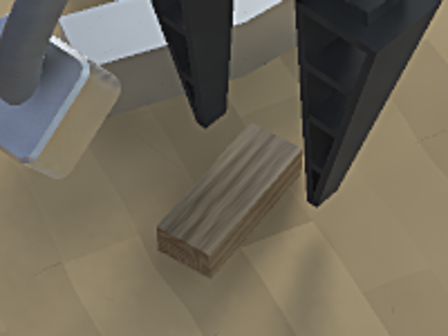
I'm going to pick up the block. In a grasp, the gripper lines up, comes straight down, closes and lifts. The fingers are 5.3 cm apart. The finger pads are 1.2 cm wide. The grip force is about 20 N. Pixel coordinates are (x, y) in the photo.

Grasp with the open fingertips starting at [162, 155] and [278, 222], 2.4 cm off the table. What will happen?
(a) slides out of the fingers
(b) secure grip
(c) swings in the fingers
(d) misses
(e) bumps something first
d
